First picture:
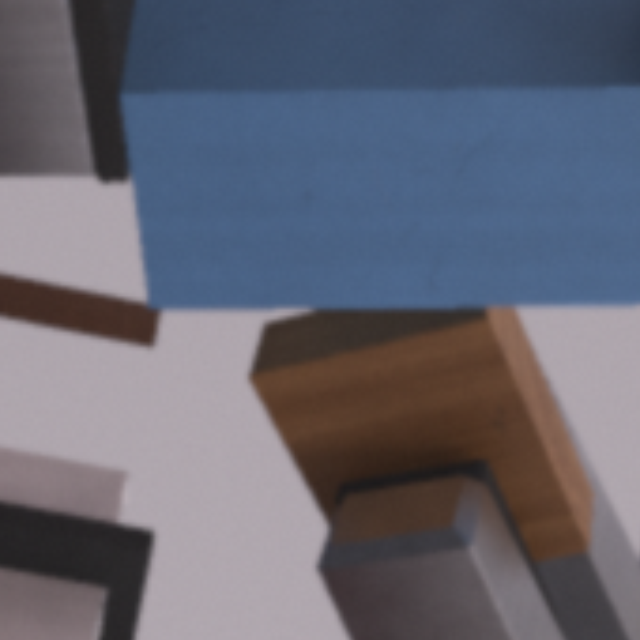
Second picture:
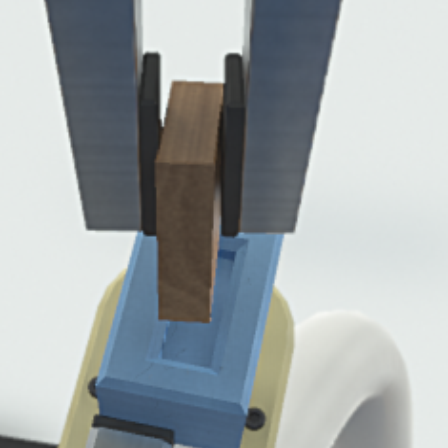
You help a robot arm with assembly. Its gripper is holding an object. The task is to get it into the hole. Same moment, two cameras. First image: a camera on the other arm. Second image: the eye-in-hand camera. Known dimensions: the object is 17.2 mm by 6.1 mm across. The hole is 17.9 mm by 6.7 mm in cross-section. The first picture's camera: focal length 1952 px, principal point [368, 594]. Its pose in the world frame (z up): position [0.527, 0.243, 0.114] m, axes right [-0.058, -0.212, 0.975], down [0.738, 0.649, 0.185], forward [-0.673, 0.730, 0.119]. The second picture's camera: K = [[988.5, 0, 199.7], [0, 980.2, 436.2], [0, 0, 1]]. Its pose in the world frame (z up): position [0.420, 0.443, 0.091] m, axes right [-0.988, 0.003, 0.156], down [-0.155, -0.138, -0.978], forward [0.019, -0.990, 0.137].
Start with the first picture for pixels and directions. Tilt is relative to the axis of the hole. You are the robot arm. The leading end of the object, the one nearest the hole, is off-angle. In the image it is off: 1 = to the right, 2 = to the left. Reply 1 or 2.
2
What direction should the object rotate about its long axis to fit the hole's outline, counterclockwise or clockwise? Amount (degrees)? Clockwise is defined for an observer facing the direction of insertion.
Clockwise, 7°
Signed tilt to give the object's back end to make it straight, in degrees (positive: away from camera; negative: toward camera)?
+6°
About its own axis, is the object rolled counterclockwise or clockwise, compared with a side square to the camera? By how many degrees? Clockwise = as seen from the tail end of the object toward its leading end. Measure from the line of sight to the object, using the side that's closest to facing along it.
Counterclockwise, 22°
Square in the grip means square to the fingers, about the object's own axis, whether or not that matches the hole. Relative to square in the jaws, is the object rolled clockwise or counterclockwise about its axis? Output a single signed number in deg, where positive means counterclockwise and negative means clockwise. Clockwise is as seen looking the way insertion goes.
-4
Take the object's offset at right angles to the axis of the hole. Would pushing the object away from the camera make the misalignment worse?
No
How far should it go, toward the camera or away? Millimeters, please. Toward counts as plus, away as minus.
-1 mm
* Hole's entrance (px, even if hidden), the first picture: [392, 216]
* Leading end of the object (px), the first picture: [370, 319]
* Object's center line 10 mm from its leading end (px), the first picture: [424, 431]
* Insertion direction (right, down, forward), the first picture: [-0.02, -0.67, -0.74]
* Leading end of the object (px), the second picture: [190, 277]
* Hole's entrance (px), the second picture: [198, 298]
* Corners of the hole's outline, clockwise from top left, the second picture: [187, 236], [237, 246], [210, 363], [158, 353]
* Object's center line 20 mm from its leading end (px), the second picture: [192, 130]
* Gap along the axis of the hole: 8 mm
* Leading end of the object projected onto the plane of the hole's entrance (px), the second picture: [188, 307]
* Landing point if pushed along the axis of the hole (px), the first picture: [368, 226]
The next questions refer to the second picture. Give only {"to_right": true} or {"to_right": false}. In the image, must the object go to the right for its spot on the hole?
{"to_right": true}
